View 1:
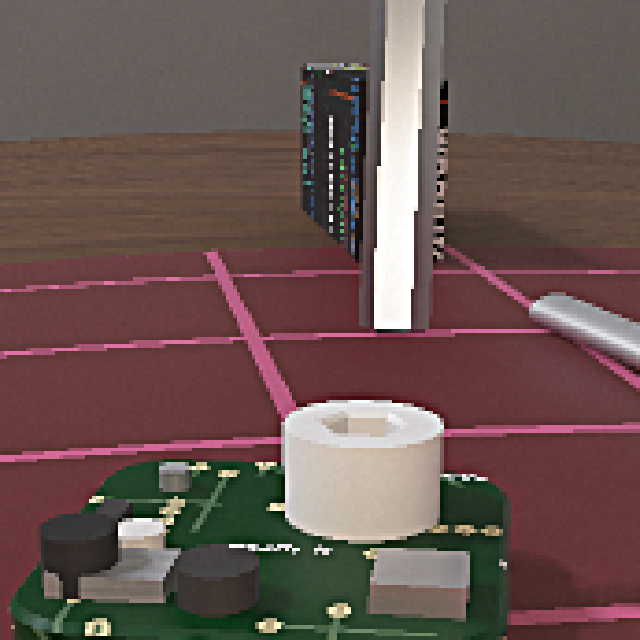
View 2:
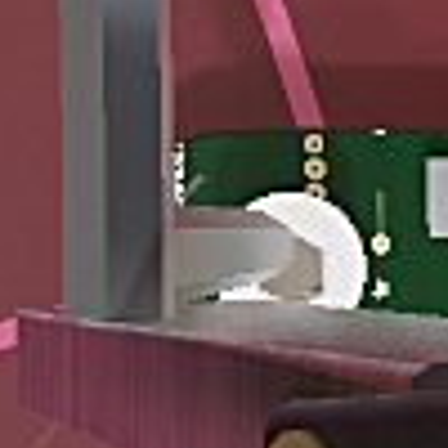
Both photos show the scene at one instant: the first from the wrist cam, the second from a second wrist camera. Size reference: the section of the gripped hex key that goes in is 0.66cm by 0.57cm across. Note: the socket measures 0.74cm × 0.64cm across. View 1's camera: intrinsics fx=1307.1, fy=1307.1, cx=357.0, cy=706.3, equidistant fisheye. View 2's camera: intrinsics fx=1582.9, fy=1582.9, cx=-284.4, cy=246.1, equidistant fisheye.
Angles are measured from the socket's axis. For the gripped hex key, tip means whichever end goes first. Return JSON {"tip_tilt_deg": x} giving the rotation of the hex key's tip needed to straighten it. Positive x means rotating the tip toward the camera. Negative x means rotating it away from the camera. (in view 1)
{"tip_tilt_deg": -9}
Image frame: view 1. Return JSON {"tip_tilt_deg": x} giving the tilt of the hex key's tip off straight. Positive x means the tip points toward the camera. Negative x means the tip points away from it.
{"tip_tilt_deg": 9}
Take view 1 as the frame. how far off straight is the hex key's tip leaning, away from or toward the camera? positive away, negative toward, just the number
-9°
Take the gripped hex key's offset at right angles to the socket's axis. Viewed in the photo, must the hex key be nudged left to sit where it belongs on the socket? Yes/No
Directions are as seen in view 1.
Yes
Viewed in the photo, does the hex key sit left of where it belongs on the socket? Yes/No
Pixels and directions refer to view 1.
No
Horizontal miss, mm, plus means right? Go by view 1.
3 mm
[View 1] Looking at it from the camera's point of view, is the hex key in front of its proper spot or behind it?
behind
